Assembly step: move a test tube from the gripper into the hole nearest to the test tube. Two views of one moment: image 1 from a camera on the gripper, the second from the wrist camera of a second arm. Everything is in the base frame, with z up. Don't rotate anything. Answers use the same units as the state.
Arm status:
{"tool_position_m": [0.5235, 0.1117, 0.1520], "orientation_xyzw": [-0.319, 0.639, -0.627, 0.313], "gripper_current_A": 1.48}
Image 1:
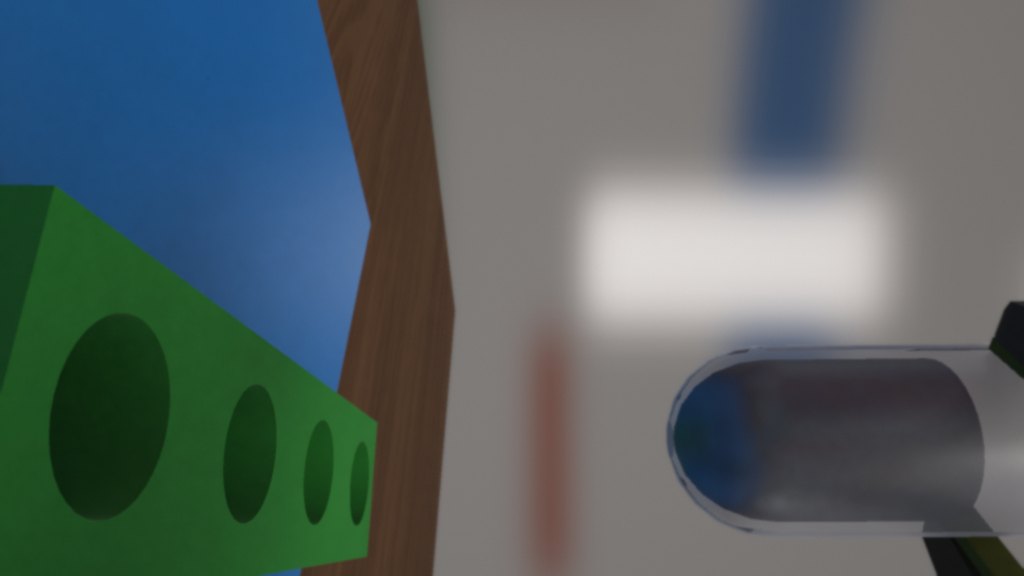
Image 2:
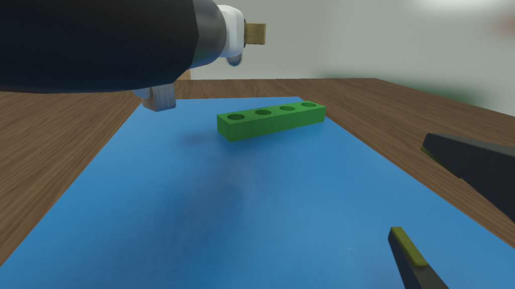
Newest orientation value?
[-0.319, 0.639, -0.627, 0.313]
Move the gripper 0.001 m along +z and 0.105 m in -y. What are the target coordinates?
[0.5235, 0.0067, 0.1530]
